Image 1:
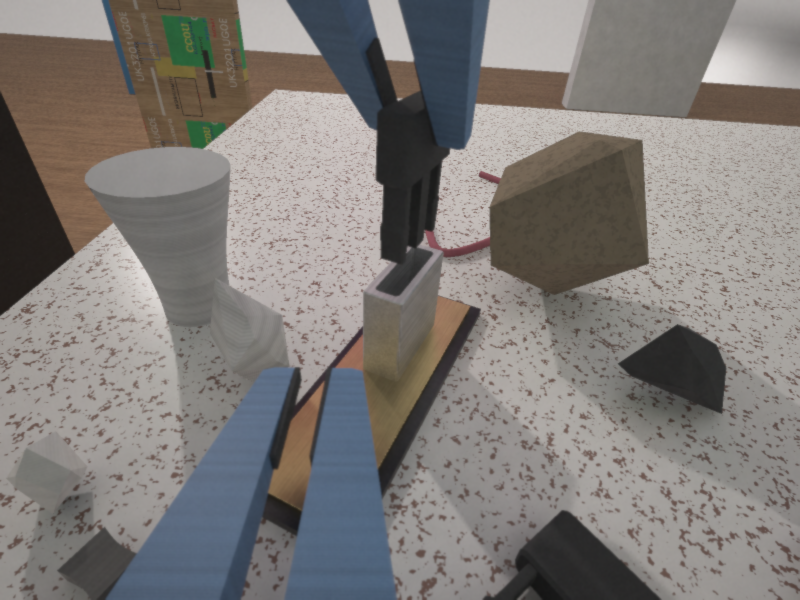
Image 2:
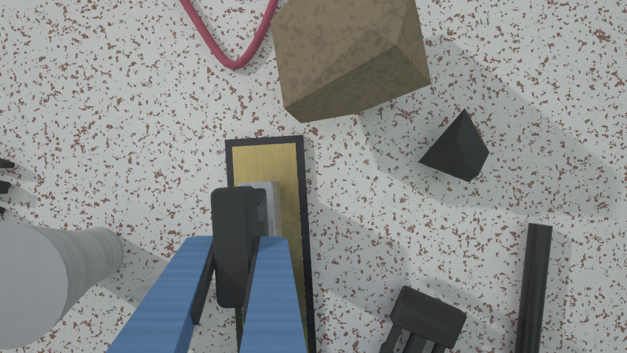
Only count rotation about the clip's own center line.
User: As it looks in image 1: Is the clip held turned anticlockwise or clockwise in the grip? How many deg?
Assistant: 4 degrees anticlockwise
